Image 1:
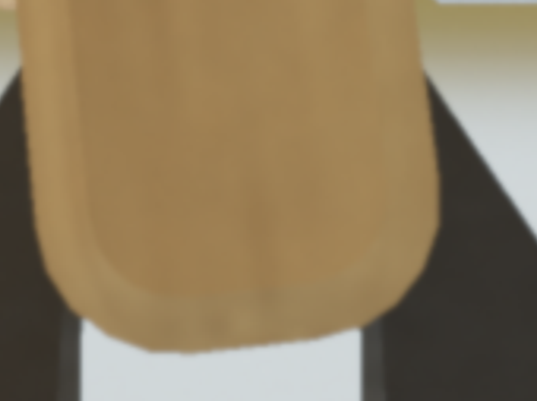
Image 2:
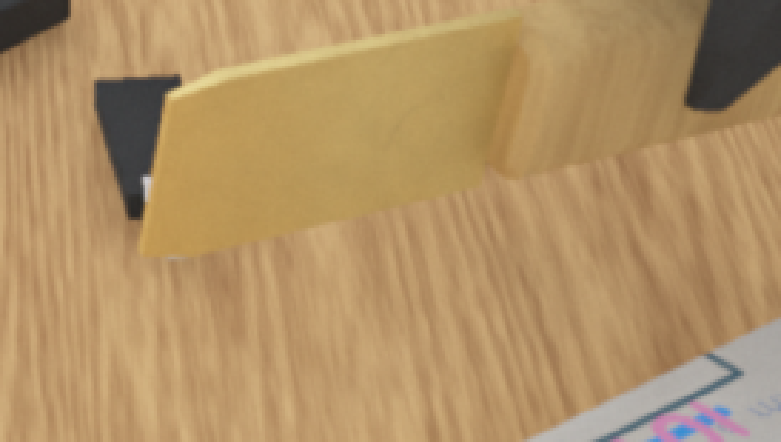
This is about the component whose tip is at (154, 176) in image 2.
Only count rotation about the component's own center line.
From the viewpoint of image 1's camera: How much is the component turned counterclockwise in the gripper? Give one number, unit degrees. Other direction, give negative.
6
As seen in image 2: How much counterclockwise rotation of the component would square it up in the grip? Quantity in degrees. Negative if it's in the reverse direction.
6
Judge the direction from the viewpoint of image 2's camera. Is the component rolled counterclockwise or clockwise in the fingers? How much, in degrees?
6° clockwise
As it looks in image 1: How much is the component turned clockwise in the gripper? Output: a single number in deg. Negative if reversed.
-6
